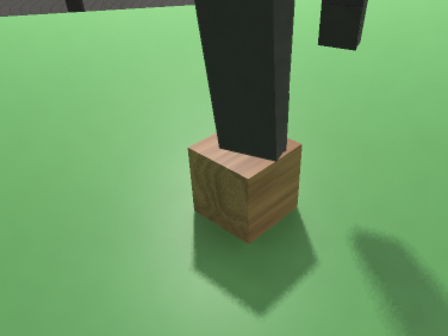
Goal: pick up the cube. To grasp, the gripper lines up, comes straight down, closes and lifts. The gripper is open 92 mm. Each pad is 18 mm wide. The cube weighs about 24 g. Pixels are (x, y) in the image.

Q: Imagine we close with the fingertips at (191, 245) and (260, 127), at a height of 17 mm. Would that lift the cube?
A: Yes.
